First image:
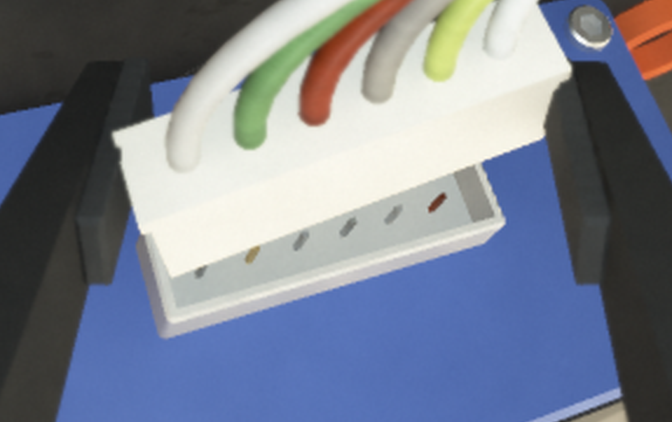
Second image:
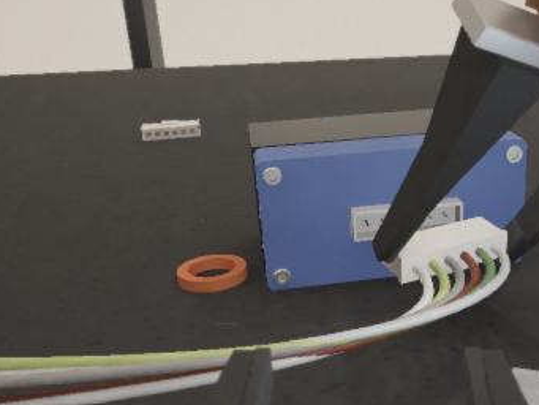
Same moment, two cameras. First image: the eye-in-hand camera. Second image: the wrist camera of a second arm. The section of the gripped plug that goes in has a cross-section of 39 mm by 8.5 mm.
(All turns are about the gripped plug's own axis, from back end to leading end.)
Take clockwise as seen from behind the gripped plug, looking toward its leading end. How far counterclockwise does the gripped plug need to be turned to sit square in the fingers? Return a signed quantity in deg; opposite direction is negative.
-21

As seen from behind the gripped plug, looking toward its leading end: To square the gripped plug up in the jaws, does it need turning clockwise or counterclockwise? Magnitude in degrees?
21° clockwise

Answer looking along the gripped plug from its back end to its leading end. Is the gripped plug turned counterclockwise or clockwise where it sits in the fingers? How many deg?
21° counterclockwise

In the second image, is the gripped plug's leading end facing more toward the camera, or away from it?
Away

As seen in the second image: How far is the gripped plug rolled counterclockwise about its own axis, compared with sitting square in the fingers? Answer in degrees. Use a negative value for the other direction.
21
